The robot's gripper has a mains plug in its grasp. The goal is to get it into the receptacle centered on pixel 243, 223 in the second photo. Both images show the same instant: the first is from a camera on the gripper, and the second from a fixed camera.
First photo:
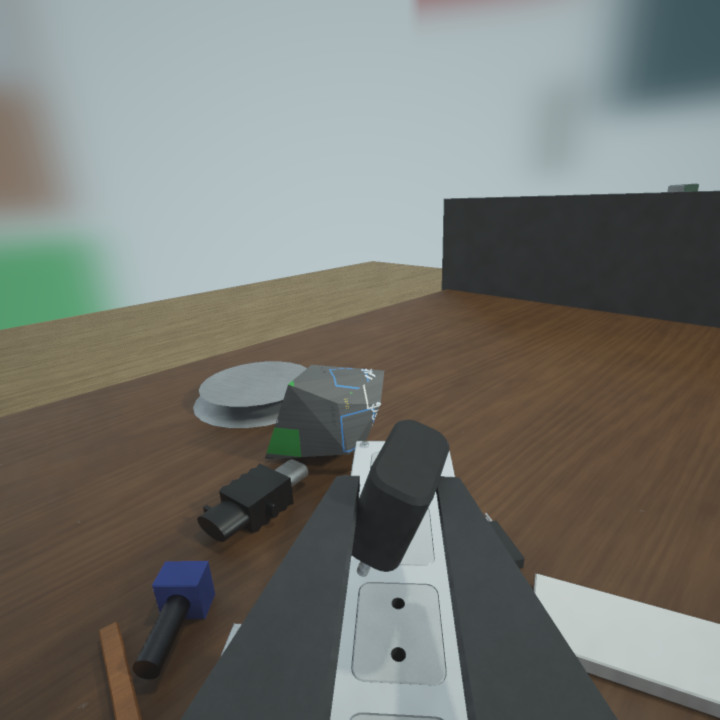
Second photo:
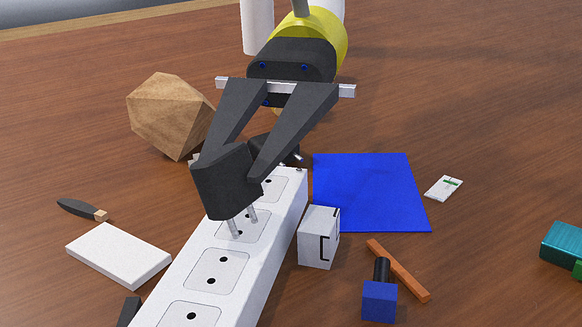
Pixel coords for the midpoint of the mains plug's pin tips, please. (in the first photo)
(370, 552)

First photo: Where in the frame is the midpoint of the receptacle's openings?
(398, 627)

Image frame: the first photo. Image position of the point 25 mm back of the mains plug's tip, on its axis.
(390, 508)

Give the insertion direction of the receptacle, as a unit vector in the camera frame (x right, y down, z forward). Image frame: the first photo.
[0.04, 0.93, 0.35]

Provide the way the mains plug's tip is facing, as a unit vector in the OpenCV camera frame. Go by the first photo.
[-0.26, 0.83, 0.49]

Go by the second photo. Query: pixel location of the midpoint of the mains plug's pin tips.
(246, 230)

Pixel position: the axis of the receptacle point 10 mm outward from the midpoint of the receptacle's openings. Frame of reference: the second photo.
(242, 211)

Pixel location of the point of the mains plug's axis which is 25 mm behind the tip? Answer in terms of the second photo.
(232, 193)

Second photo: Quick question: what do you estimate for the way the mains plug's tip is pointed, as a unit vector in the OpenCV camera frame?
[0.29, 0.91, 0.28]

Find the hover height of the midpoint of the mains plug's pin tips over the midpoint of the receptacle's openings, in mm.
12.4

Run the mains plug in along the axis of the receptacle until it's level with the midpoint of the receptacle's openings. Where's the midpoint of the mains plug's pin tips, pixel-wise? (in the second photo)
(247, 245)

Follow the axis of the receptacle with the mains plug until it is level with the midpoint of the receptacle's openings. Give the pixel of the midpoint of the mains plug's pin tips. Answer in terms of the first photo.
(371, 576)

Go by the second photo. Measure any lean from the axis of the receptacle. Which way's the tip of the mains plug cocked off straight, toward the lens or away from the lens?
Toward

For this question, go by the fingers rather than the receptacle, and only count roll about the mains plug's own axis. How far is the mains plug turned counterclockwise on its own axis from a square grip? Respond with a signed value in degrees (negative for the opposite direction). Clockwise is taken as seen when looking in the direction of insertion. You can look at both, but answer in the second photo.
-18

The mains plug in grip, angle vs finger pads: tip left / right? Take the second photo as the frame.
right

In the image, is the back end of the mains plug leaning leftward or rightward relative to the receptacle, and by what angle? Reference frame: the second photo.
Leftward, 13°

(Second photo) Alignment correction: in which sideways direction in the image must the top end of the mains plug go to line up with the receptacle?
Right

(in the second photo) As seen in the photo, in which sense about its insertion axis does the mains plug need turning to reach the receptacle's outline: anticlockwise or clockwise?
anticlockwise

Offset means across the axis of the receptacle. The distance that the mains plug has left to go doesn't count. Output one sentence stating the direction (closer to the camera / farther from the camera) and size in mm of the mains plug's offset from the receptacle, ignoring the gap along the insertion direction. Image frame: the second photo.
The mains plug is 23.3 mm closer to the camera.

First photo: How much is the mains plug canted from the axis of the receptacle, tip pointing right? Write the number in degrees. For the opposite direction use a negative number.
-18

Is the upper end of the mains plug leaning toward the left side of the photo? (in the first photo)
No
